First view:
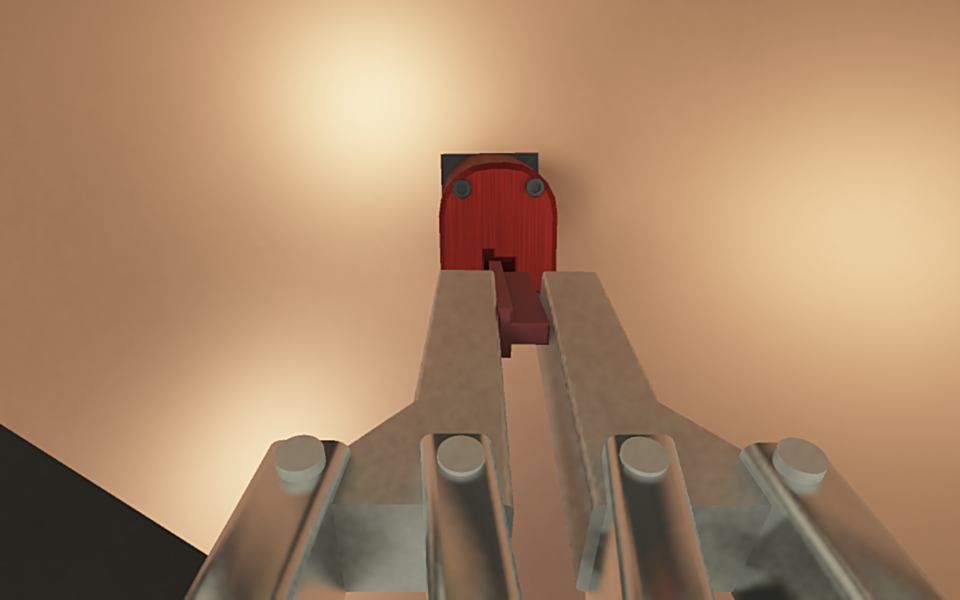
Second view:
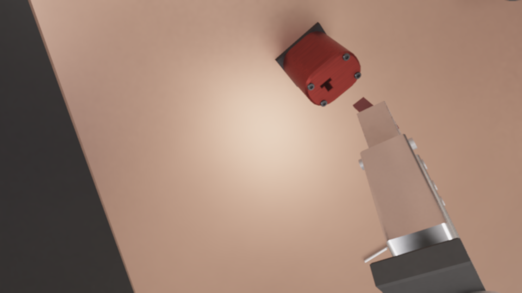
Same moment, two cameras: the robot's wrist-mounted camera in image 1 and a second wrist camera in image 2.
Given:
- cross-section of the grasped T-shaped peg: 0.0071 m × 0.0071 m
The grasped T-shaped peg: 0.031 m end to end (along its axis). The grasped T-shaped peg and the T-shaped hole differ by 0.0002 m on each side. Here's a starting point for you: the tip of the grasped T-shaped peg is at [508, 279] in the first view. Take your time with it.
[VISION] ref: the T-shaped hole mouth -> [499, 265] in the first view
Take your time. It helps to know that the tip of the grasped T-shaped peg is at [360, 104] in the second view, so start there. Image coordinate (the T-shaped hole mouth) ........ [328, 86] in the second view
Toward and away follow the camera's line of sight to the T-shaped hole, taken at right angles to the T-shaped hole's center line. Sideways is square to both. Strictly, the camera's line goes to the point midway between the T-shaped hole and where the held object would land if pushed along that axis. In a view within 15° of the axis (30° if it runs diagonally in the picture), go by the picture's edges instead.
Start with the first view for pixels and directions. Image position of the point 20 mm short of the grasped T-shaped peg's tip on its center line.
[517, 311]
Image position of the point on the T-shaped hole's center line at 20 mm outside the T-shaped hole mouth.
[505, 287]
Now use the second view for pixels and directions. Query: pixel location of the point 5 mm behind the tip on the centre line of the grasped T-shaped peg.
[365, 109]
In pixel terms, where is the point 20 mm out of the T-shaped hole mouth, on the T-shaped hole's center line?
[343, 101]
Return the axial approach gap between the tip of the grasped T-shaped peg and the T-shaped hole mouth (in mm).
31.0
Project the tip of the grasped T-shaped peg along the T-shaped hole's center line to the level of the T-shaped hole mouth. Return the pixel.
[333, 80]
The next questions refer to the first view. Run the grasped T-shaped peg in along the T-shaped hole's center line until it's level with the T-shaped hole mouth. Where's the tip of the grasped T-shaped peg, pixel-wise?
[498, 246]
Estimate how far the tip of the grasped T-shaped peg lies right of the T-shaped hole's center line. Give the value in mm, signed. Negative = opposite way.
-0.3
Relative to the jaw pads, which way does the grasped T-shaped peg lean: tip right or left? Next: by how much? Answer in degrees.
0.6 degrees right
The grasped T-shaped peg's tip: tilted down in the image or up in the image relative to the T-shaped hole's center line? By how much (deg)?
0.4 degrees down
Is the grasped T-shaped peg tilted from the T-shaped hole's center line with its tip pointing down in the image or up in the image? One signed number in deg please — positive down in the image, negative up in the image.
+0.4
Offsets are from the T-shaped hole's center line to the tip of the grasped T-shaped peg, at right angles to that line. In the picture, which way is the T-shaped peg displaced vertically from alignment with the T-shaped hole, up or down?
Up
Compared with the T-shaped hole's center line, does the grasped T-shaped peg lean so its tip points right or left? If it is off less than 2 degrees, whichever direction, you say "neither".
neither
